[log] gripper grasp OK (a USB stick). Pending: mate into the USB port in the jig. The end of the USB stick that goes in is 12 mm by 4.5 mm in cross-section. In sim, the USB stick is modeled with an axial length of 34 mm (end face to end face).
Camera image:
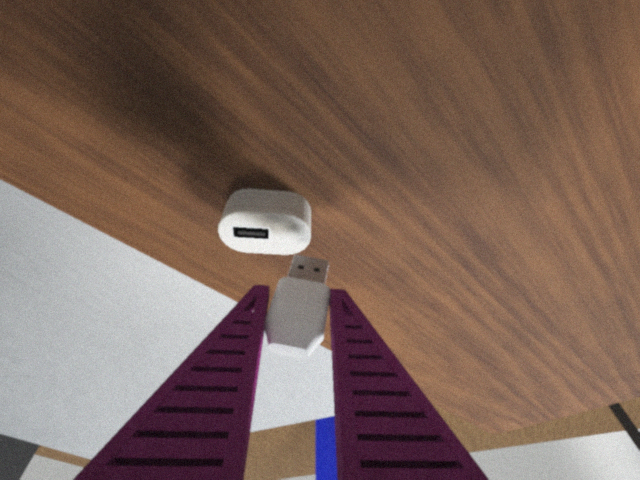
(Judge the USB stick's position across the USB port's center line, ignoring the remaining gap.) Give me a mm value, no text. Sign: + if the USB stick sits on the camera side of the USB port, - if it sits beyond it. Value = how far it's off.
-2

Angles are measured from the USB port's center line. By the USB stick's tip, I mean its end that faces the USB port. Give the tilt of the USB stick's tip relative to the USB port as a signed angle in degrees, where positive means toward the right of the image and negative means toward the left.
+10°

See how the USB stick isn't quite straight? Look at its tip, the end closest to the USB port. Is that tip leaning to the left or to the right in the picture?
Right

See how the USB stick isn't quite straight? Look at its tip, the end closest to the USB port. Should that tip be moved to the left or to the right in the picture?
Left

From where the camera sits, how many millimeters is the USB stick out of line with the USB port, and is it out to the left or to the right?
22 mm, to the right

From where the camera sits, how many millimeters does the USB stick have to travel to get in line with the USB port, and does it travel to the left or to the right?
22 mm, to the left
